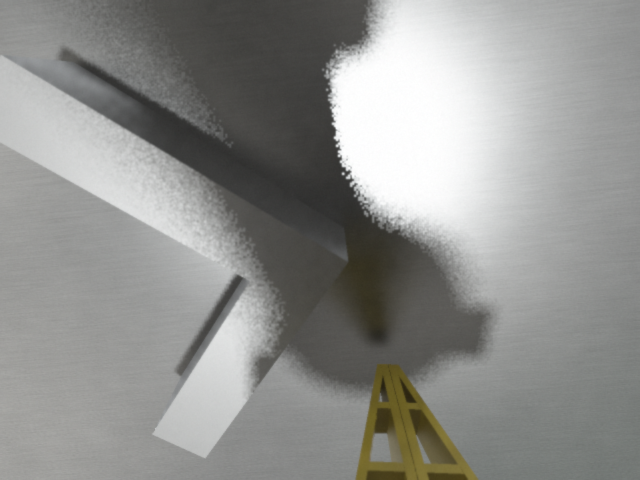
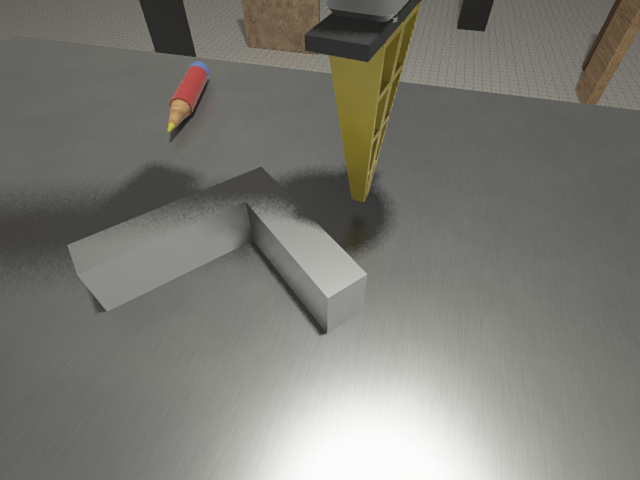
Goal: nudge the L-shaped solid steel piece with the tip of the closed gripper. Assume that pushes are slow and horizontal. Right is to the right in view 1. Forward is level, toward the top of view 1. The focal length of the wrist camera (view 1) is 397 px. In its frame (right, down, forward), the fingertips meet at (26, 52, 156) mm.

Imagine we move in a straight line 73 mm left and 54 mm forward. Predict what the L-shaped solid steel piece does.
It slides along with almost no turn.
